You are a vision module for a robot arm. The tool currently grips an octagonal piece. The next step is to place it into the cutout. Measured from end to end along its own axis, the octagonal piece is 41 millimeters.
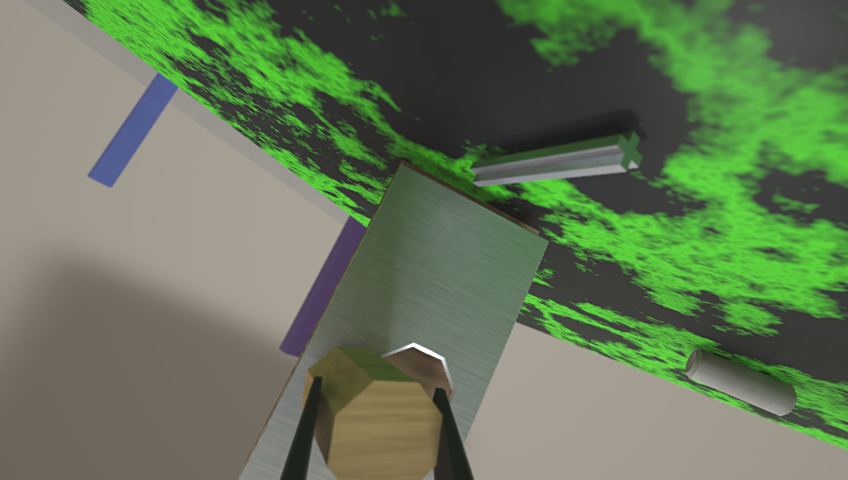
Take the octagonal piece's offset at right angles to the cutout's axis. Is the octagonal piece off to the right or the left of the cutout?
It's off to the left.

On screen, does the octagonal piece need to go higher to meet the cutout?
No

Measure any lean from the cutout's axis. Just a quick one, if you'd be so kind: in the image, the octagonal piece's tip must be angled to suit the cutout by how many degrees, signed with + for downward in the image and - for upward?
+6°

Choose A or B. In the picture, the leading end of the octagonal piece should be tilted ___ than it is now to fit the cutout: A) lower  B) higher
A

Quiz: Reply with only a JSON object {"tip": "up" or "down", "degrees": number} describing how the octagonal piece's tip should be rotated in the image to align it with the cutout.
{"tip": "down", "degrees": 6}

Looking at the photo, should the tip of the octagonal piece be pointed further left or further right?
It should be pointed further right.

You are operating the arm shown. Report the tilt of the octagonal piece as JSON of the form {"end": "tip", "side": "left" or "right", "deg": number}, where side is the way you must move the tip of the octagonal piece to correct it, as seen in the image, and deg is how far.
{"end": "tip", "side": "right", "deg": 13}

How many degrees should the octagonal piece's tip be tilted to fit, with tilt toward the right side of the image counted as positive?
13°
